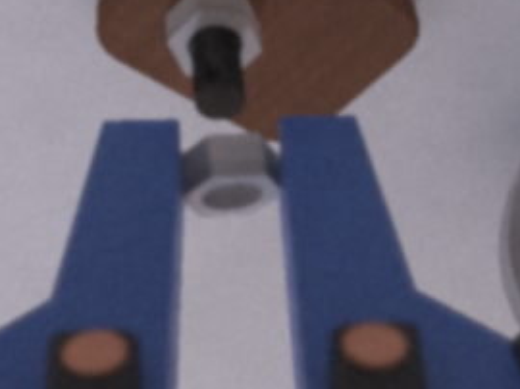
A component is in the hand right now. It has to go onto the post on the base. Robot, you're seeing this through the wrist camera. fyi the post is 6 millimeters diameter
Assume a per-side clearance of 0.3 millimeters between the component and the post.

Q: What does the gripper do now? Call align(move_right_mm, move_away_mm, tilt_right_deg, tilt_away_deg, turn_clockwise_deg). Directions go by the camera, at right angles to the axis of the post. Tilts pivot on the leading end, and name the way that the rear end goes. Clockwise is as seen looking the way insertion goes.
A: align(-0.2, -0.1, -2, -17, 0)
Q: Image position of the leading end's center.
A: (226, 153)
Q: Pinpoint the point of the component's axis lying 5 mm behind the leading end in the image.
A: (232, 196)
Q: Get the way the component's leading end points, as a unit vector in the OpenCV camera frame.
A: [-0.13, -0.91, 0.39]
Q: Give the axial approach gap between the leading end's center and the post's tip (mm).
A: 8
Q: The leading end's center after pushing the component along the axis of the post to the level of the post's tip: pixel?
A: (222, 104)
